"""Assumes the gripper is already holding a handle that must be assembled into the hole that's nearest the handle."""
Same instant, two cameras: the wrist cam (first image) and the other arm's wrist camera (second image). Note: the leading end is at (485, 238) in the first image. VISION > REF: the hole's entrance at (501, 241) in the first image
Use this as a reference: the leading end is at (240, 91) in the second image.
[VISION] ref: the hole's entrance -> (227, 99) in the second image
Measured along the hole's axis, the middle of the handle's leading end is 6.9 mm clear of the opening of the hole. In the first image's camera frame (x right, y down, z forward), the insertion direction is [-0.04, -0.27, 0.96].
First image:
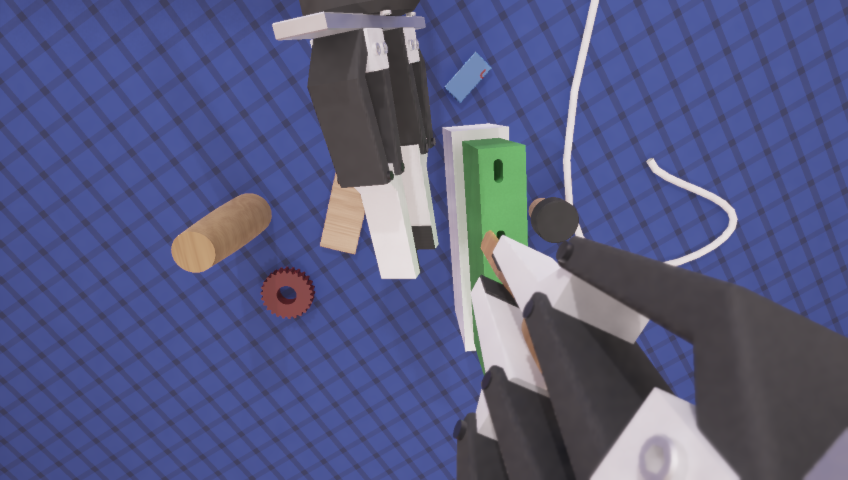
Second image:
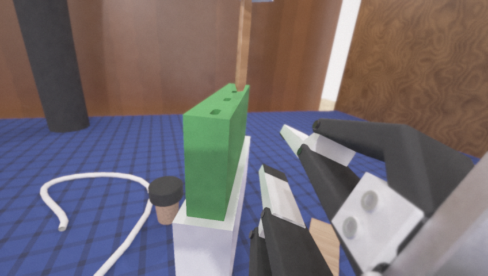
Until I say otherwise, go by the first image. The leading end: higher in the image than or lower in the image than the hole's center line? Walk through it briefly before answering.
Leading end at (485, 238), hole at (501, 241)
Gap along the axis ≈ 6.9 mm
Pushed straight in, it lands at (483, 234)
Its miss has a component of 7.3 px up in the image
Scale that way ≈ 2.02 px/mm
Offset = 7.3 / 2.02 = 3.6 mm
Answer: higher
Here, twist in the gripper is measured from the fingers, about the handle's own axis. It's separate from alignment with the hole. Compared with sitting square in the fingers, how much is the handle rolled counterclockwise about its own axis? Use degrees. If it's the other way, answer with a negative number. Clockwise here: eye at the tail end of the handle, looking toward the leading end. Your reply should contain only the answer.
4
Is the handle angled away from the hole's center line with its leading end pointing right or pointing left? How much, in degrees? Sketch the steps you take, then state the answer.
Leading end at (485, 238)
10 mm back along its center line: (489, 244)
If it were straight, that would be at (489, 244)
The difference has a component of 0.0 px right
At about 2.26 px/mm, that's 0.0 / 2.26 = 0.0 mm
Its tail end leans asin(0.0 / 10) = 0° that way
Answer: 0°
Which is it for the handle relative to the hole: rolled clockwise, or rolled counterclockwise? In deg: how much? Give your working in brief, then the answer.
Across its leading end, its midline runs from (482, 243) to (488, 232)
Matched to the hole, that would run from (485, 244) to (485, 232)
So it's rolled about 27° clockwise
Answer: clockwise, 27°
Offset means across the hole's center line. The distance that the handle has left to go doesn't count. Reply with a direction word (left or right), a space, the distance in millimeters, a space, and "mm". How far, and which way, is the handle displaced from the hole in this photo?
left 8.9 mm
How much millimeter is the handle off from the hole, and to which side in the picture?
8.9 mm to the left
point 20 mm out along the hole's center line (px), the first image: (510, 253)
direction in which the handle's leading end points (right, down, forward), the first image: [-0.04, -0.27, 0.96]
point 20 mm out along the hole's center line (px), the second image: (228, 67)
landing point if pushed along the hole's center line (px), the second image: (239, 102)
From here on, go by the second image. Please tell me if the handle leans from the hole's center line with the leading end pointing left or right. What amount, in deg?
0°
